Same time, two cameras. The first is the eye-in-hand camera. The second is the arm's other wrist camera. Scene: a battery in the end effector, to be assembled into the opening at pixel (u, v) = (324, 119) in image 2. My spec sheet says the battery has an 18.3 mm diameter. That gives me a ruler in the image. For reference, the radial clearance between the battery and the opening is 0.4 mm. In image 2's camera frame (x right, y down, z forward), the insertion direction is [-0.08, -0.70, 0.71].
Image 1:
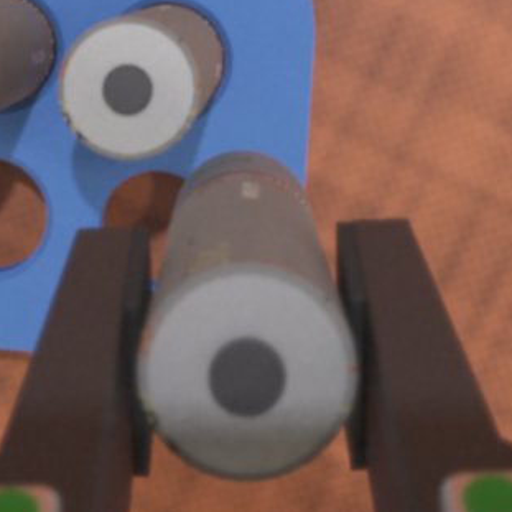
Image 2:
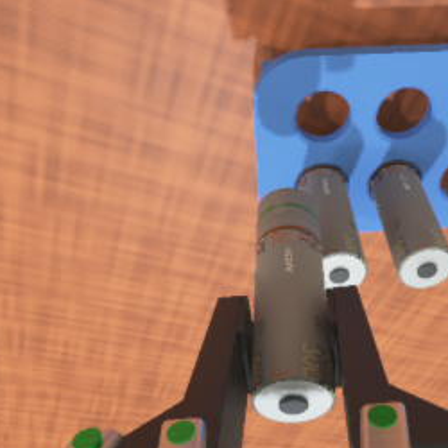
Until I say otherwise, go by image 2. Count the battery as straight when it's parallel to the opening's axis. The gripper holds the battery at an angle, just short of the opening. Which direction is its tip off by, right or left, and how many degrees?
Right, 2.9 degrees
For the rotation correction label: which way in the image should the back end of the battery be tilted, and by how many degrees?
Right, 2.9°
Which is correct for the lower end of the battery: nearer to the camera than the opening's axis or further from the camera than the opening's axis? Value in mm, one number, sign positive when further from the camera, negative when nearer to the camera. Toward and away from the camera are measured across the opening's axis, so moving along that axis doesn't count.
8
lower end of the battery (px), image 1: (242, 217)
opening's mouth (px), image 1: (155, 230)
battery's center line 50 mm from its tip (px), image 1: (245, 322)
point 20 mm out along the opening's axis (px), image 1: (140, 258)
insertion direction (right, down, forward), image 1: [0.05, 0.00, 1.00]
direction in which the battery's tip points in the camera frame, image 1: [0.00, 0.00, 1.00]
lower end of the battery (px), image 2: (287, 211)
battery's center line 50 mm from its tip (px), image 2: (291, 345)
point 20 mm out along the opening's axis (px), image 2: (331, 150)
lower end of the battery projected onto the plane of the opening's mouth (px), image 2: (280, 148)
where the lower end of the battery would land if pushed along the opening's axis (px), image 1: (252, 173)
